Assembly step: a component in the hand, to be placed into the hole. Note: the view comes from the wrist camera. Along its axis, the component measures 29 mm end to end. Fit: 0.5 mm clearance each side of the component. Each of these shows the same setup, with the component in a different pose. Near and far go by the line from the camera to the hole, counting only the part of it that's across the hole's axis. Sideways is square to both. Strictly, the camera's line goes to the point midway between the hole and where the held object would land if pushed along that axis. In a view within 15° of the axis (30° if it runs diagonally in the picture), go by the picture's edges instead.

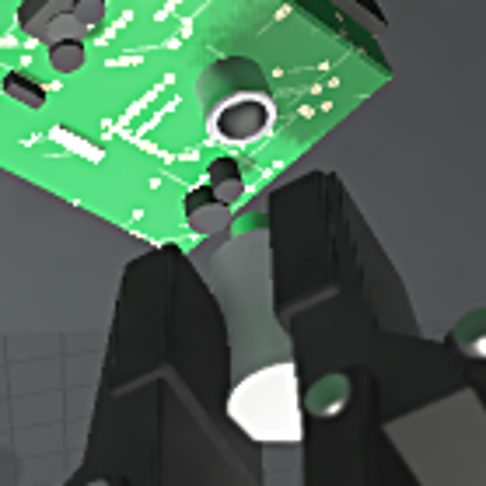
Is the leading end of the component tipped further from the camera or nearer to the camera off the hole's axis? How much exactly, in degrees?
further, 5 degrees
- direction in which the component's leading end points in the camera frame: [-0.12, -0.61, 0.78]
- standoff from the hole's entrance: 22 mm

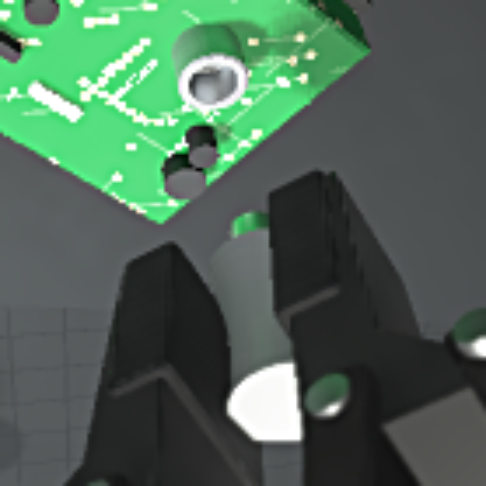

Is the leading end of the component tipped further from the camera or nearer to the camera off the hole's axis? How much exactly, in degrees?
further, 3 degrees
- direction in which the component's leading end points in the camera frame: [-0.12, -0.61, 0.78]
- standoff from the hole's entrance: 29 mm

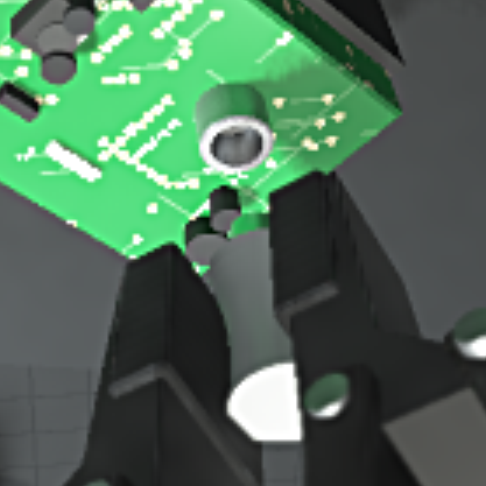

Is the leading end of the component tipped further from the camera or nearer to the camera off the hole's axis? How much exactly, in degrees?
0 degrees
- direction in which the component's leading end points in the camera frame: [-0.12, -0.61, 0.78]
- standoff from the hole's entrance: 17 mm

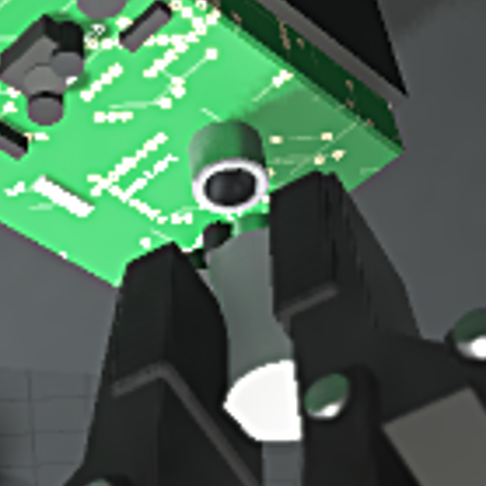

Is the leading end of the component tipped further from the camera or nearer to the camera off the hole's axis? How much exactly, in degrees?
further, 3 degrees
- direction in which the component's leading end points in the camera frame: [-0.10, -0.60, 0.79]
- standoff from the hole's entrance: 9 mm

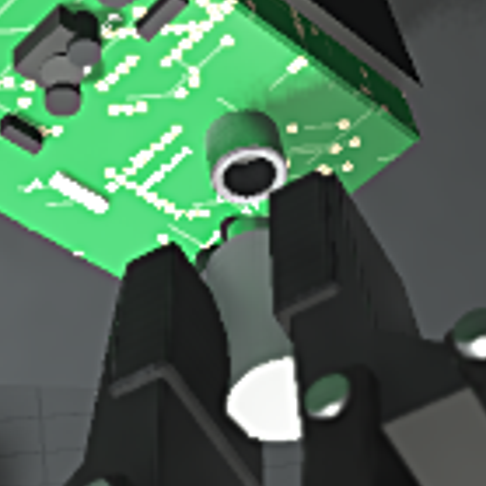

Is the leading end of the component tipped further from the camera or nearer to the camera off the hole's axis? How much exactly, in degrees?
further, 3 degrees
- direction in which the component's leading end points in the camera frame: [-0.13, -0.58, 0.81]
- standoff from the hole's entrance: 9 mm

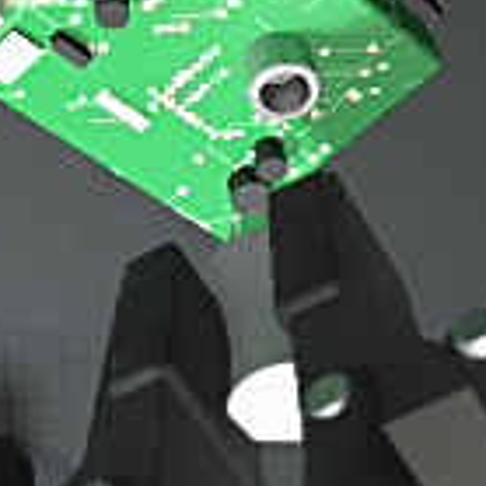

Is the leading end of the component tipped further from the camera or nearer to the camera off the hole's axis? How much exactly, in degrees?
0 degrees
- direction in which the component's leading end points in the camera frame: [-0.12, -0.61, 0.78]
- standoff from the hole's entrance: 24 mm

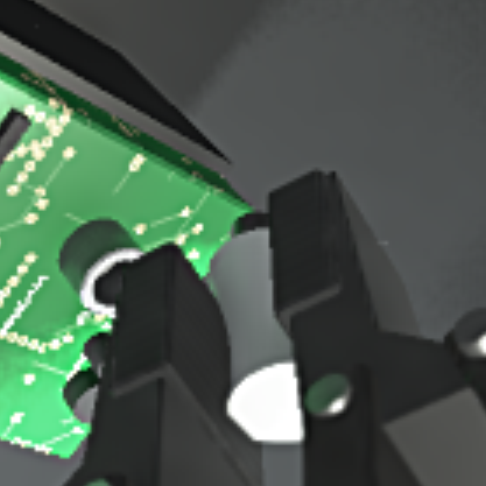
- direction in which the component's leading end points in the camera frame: [-0.12, -0.61, 0.78]
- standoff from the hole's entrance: 9 mm

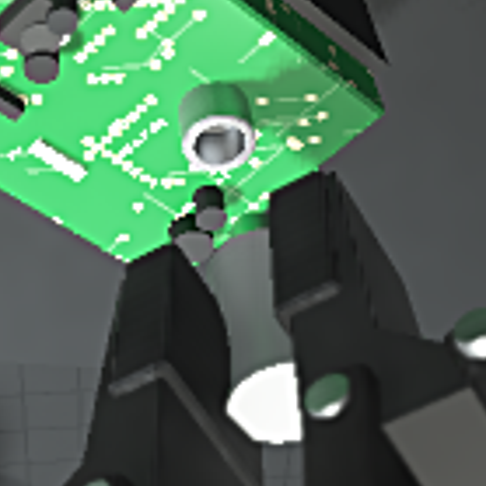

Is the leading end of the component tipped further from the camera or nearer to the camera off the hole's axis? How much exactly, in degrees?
0 degrees
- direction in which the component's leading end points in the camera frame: [-0.12, -0.61, 0.78]
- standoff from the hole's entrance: 19 mm
